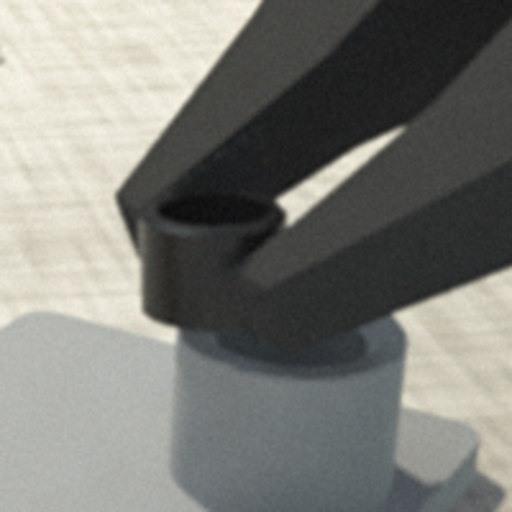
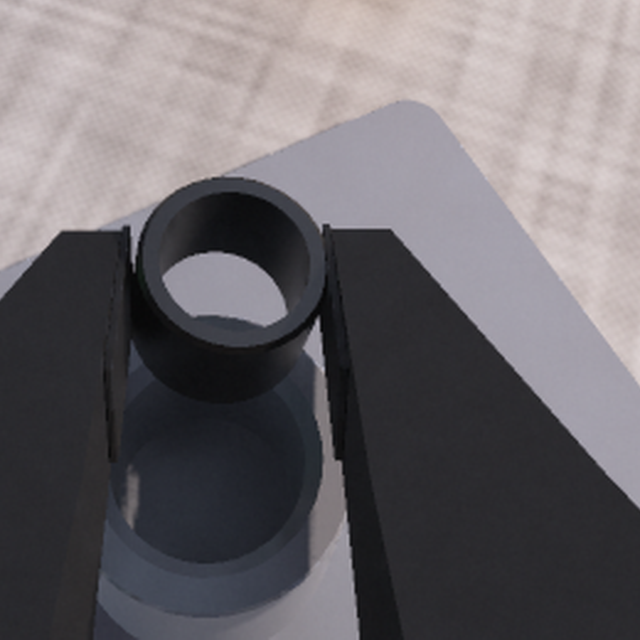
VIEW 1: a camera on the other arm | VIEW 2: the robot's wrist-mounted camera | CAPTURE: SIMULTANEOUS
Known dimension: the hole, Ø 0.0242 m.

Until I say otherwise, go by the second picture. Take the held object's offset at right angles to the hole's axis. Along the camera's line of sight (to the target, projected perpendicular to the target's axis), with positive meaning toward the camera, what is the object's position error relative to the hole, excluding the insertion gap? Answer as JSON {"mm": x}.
{"mm": -15}

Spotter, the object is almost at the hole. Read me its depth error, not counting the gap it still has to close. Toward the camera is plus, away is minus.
-15 mm

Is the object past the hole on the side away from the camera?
Yes

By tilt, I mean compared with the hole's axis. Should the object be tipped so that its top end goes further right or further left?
left

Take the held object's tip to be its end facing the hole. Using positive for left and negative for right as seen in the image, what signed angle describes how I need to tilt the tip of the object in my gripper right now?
-6°
